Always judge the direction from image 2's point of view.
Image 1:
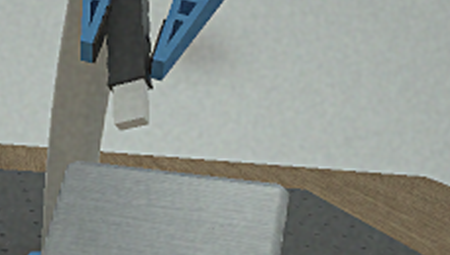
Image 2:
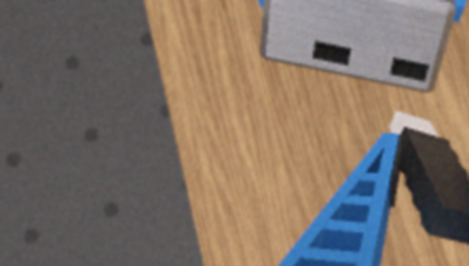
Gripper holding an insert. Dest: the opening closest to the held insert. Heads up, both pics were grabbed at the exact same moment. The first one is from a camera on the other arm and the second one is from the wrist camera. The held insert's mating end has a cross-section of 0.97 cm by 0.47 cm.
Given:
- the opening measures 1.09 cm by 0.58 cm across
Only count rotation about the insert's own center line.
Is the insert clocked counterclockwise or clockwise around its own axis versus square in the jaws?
Clockwise

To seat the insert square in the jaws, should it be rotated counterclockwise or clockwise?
Counterclockwise
